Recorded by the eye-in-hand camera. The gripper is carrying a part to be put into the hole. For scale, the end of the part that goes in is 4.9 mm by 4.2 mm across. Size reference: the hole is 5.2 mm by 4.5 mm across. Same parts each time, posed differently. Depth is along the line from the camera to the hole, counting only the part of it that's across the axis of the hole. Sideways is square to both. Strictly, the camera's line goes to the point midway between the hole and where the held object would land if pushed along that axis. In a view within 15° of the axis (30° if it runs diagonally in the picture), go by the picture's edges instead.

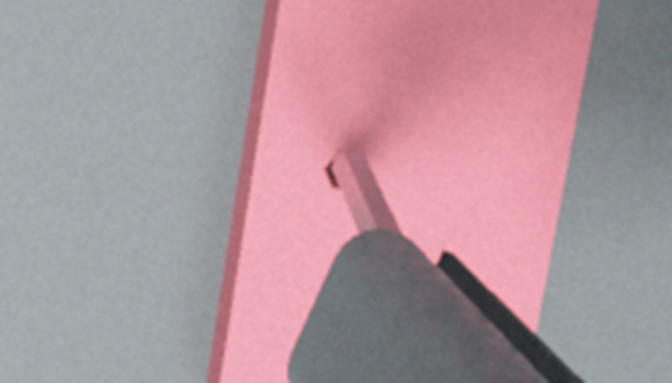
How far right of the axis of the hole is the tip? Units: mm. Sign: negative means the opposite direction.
0.0
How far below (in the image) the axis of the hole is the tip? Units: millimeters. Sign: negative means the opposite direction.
-1.2
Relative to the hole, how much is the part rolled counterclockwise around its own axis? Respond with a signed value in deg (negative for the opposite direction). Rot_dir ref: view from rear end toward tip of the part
5
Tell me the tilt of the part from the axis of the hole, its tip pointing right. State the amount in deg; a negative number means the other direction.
5
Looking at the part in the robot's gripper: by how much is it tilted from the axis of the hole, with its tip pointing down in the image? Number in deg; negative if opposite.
-5
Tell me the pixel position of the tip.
[351, 167]
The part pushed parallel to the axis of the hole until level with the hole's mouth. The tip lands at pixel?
[346, 162]

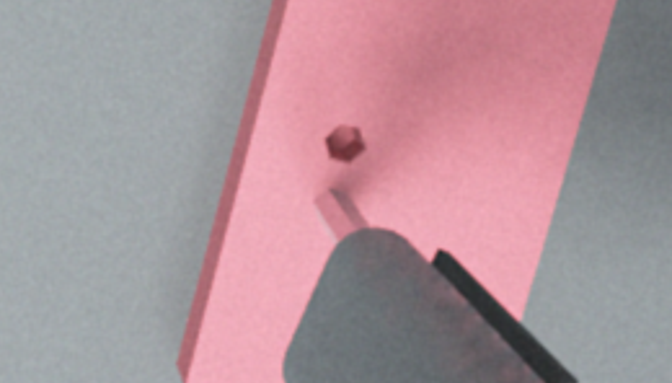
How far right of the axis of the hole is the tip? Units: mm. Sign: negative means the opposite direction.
-1.5
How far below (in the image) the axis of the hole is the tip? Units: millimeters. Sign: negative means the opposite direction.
7.8
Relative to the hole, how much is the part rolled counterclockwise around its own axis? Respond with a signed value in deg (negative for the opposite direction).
0
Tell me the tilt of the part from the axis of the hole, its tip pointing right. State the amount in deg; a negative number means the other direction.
3
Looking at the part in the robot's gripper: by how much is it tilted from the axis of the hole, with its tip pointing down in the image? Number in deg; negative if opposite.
1
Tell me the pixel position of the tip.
[331, 205]
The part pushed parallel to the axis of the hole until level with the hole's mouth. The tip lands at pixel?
[331, 204]

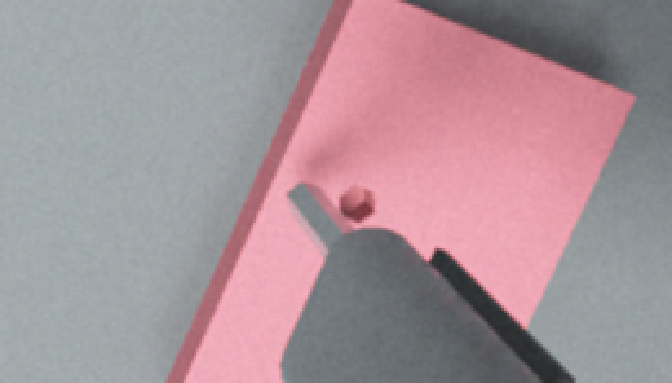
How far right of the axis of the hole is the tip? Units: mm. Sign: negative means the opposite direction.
-9.0
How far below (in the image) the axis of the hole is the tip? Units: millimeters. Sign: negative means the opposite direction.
-3.3
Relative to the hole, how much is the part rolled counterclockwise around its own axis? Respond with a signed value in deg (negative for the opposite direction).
4
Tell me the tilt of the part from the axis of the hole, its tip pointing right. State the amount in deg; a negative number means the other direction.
0
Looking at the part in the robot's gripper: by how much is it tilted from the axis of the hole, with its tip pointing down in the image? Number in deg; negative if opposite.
0
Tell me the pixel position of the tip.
[303, 198]
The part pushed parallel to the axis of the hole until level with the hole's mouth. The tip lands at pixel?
[289, 180]

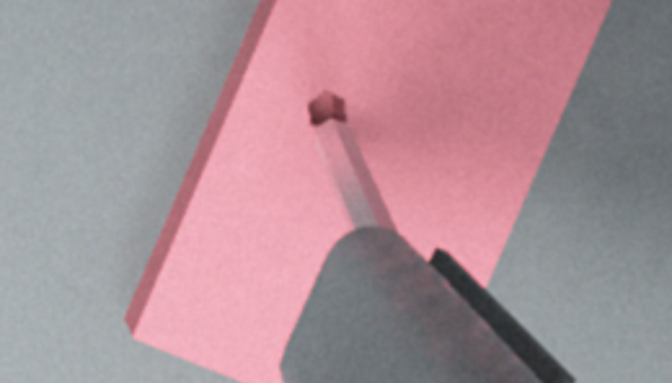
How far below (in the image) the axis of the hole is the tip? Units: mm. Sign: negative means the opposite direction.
2.4
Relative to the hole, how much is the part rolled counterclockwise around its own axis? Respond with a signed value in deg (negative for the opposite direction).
1
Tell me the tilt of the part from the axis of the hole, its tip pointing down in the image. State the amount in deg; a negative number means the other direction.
-15
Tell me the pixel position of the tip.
[331, 135]
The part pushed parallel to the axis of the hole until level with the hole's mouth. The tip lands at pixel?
[326, 133]

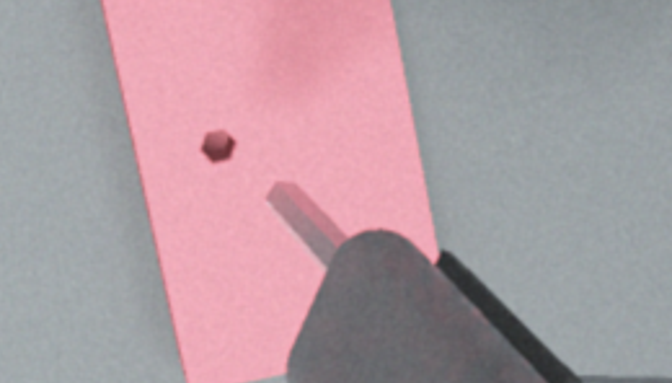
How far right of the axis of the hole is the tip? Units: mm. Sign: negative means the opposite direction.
3.7
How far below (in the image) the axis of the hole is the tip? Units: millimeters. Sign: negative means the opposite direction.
-0.4
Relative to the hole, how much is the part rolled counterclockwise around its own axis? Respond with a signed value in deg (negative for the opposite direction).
-16
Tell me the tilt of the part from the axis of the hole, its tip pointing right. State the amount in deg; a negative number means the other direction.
-3
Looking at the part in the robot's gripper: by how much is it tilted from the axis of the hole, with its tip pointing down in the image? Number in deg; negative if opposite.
1
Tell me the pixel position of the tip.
[283, 197]
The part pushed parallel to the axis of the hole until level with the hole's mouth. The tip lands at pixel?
[245, 143]
